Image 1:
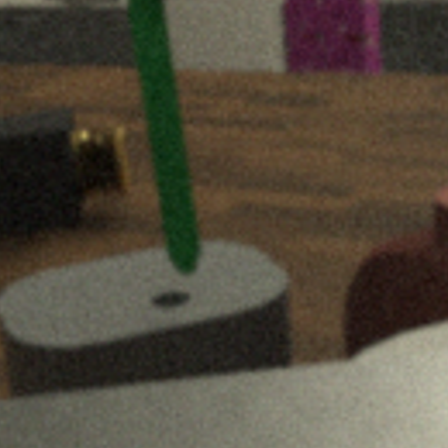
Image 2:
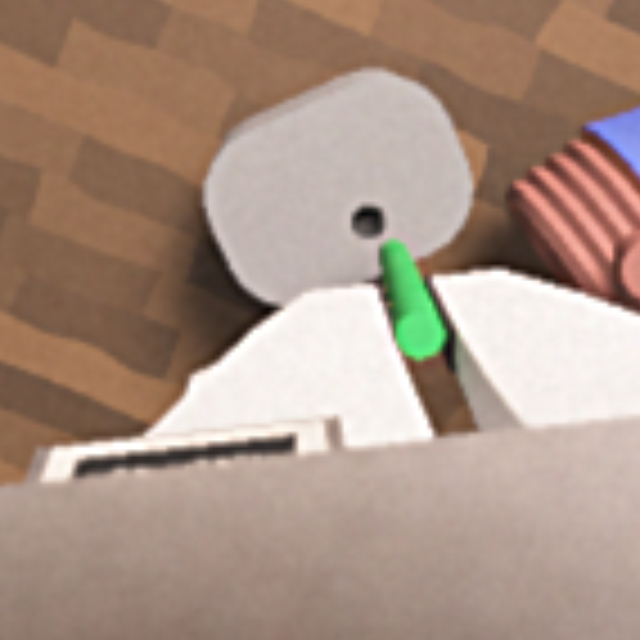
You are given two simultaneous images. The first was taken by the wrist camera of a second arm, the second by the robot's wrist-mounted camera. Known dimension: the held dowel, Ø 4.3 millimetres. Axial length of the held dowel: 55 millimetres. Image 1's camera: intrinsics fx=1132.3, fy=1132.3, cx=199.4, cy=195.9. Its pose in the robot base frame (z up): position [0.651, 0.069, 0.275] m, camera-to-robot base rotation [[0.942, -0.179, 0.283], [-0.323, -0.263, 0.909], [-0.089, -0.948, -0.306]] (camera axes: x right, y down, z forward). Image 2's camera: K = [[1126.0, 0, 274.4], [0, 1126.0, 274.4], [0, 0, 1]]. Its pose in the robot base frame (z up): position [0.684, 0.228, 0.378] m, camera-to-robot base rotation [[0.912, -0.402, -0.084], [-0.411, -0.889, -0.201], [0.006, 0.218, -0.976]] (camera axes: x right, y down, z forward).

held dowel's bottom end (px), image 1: [187, 272]
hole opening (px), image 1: [171, 299]
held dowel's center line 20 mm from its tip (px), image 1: [162, 111]
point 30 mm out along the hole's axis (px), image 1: [146, 65]
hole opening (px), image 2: [368, 222]
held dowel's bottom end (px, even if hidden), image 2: [392, 252]
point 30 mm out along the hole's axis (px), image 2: [391, 266]
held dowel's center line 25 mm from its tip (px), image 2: [402, 281]
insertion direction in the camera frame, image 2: [-0.01, -0.22, 0.98]
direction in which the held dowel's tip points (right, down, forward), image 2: [0.06, -0.16, 0.99]
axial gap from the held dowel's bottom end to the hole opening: 4.9 mm
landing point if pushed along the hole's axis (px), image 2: [388, 245]
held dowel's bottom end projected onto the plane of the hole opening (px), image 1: [191, 309]
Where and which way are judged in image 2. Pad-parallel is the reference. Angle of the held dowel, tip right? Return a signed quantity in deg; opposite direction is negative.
3.3
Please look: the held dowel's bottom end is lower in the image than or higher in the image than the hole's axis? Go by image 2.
lower
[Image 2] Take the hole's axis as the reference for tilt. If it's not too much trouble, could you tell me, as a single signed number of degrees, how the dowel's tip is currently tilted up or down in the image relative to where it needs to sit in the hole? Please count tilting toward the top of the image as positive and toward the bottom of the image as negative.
-3.5°
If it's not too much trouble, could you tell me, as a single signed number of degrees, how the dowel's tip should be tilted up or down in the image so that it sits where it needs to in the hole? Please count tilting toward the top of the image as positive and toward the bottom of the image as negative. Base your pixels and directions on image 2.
+3.5°
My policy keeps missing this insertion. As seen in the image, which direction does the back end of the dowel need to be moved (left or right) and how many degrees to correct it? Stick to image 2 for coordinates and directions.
Right, 3.6 degrees
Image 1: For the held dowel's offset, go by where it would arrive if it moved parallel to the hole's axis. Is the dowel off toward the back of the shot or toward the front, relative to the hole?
Toward the front
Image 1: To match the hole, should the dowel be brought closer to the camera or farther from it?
Farther
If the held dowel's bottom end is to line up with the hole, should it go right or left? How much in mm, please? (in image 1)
2.4 mm left
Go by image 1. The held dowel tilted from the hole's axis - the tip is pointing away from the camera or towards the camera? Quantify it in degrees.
4.0° towards
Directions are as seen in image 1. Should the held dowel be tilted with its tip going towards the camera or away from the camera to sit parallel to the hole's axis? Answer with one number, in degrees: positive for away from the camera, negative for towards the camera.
4.0
